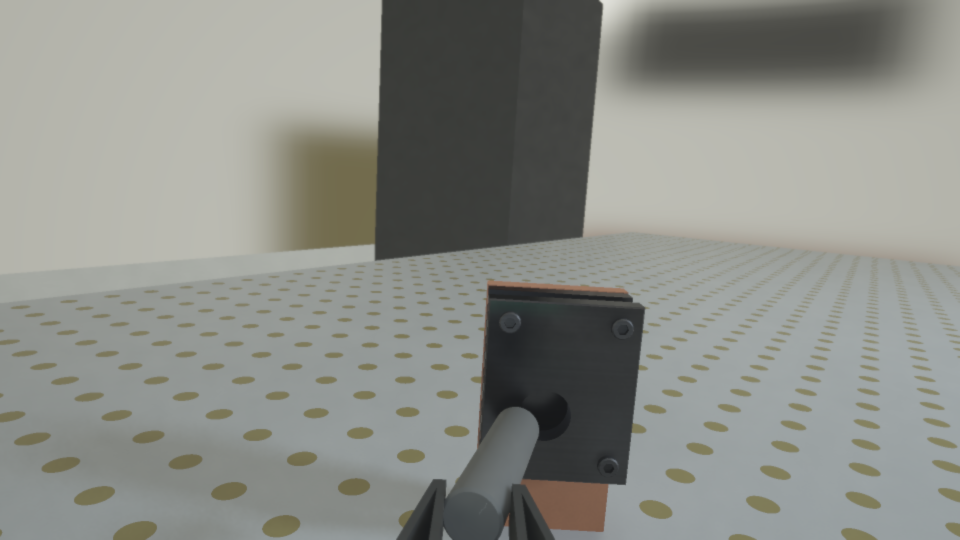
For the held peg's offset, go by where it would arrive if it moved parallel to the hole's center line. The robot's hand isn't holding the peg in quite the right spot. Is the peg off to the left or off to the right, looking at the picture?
It's off to the left.
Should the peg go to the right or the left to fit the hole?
It should go to the right.
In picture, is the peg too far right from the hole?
No
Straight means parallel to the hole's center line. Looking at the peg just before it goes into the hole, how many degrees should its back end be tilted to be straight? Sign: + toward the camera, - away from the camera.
-8°
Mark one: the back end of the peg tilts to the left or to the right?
left
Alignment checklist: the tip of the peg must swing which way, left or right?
left
